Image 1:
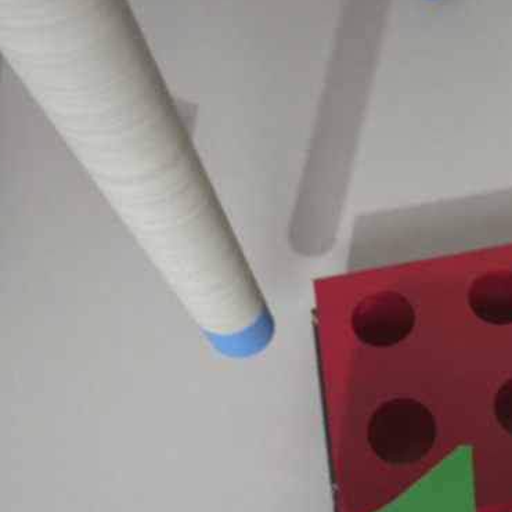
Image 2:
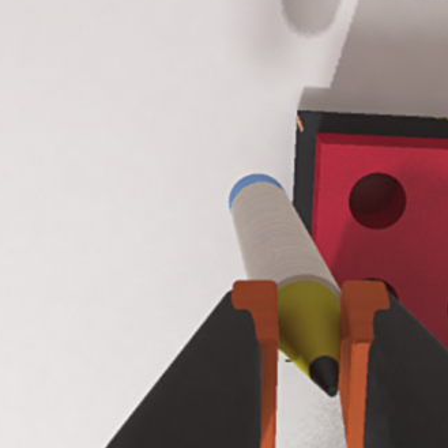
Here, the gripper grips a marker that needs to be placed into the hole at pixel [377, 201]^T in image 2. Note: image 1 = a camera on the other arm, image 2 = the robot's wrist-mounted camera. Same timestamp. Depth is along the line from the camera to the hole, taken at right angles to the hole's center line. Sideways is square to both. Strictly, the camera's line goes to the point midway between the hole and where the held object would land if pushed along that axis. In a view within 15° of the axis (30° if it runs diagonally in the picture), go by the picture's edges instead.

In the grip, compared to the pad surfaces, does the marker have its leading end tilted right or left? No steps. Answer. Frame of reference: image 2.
left
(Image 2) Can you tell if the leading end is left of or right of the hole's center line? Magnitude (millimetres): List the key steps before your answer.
Leading end at (257, 201), hole at (377, 201)
Gap along the axis ≈ 6.8 mm
Pushed straight in, it lands at (257, 196)
Its miss has a component of 120.2 px left
Scale that way ≈ 3.3 px/mm
Offset = 120.2 / 3.3 = 36.4 mm
Final answer: 36.4 mm left
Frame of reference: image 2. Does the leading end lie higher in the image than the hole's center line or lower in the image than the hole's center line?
higher
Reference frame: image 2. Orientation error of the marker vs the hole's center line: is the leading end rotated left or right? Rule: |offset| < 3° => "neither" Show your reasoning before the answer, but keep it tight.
Leading end at (257, 201)
50 mm back along its center line: (273, 243)
If it were straight, that would be at (255, 241)
The difference has a component of 18.1 px right
At about 4.17 px/mm, that's 18.1 / 4.17 = 4.3 mm
Its rear end leans asin(4.3 / 50) = 5° that way, so its leading end points left
Final answer: left
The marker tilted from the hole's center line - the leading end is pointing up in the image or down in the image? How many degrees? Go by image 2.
1° up
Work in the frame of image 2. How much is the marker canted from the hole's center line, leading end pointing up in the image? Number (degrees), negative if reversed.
1
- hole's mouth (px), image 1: (382, 318)
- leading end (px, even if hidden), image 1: (243, 330)
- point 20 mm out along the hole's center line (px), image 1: (371, 278)
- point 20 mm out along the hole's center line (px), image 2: (385, 215)
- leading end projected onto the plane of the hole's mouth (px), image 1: (252, 342)
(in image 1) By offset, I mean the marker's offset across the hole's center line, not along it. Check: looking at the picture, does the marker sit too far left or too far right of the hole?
Too far left
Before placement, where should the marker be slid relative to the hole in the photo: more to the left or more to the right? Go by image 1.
It should be slid more to the right.
